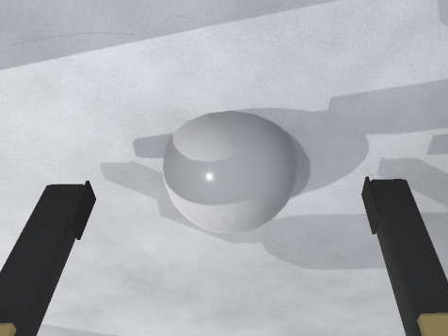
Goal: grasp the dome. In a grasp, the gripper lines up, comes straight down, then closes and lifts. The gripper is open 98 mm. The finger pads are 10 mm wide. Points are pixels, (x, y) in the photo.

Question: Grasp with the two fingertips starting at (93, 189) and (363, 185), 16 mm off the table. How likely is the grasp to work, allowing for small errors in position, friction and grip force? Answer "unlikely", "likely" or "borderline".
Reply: borderline
